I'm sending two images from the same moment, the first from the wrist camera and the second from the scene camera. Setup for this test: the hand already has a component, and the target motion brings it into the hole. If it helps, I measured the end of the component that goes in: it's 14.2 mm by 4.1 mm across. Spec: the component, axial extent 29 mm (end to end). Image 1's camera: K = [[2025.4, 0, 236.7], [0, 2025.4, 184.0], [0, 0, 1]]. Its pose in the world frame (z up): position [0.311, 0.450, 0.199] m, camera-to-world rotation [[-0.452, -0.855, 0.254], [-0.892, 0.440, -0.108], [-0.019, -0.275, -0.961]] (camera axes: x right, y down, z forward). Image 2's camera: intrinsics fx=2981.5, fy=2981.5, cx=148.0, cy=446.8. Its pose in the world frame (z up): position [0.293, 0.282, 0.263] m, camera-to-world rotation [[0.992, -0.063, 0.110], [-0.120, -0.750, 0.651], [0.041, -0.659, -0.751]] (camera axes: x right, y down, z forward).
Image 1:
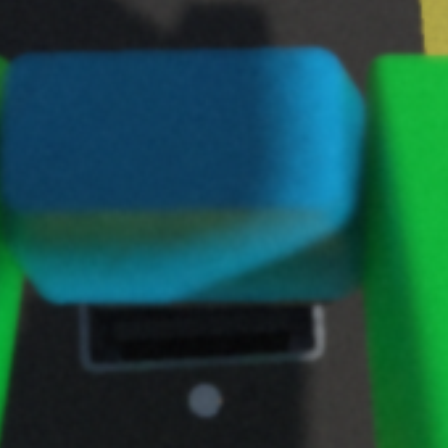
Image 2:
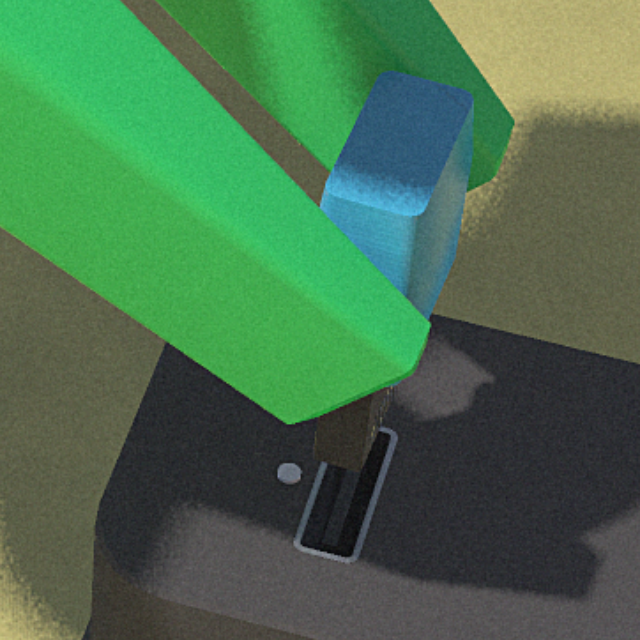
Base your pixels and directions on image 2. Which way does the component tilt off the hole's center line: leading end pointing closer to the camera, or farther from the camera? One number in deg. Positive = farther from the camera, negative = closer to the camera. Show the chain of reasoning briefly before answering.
Leading end at (361, 408)
20 mm back along its center line: (388, 227)
If it were straight, that would be at (386, 233)
The difference has a component of 6.8 px farther from the camera
At about 9.14 px/mm, that's 6.8 / 9.14 = 0.7 mm
Its top leans asin(0.7 / 20) = 2° that way, so its leading end points closer to the camera
So: -2

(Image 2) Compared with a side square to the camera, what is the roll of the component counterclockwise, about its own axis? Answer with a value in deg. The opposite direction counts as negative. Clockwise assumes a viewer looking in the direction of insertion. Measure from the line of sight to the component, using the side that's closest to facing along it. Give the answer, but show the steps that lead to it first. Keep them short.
Across its leading end, its midline runs from (337, 401) to (385, 415)
Square to the camera, that would run from (336, 405) to (386, 412)
So it's rolled about 11° clockwise
So: -11

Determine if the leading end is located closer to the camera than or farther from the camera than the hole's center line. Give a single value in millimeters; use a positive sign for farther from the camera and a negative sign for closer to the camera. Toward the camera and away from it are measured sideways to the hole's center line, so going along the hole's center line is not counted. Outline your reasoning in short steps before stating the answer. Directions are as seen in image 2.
Image 2: leading end at (361, 408), hole at (346, 489)
Image 1: leading end at (213, 273), hole at (201, 324)
Let g be the gap along the axis, d the offset away from image 2's camera, and s the offset to the right in image 2
s ≈ 0.3 mm
In image 2 it looks 6.7 mm out along the axis: 0.65 g + 0.76 d = 6.7
In image 1 it looks 1.2 mm across the axis (right is positive): -1.0 d - 0.03 s = 1.2
Solving: g = 11.7 mm, d = -1.2 mm
So: -1.2

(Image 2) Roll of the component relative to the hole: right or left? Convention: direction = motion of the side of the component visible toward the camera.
left
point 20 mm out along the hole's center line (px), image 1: (187, 247)
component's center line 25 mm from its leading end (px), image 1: (178, 152)
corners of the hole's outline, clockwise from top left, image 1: (87, 296), (311, 283), (316, 351), (89, 364)
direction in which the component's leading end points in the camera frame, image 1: [0.06, 0.27, 0.96]
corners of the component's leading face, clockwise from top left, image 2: (363, 345), (410, 358), (359, 475), (311, 460)
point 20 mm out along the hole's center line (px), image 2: (369, 326)
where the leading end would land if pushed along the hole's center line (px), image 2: (348, 501)
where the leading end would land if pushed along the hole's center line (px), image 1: (219, 315)
